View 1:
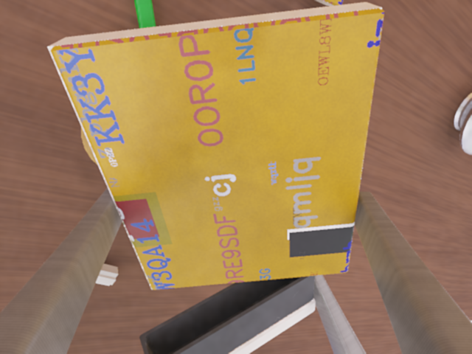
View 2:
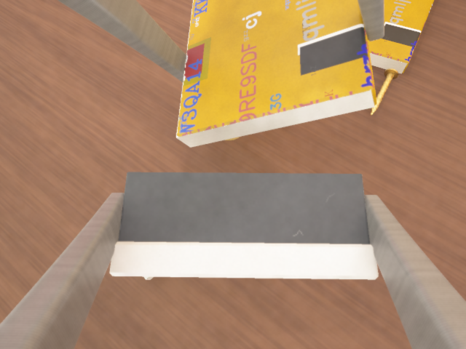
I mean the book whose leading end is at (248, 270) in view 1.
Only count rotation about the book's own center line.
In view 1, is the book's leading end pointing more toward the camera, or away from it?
Away
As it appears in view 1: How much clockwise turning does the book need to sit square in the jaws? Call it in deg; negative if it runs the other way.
2.3
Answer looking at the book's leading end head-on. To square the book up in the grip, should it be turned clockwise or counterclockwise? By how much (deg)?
Counterclockwise, 2.3 degrees
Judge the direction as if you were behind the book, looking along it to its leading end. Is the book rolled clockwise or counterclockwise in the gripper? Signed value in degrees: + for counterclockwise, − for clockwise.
2.3
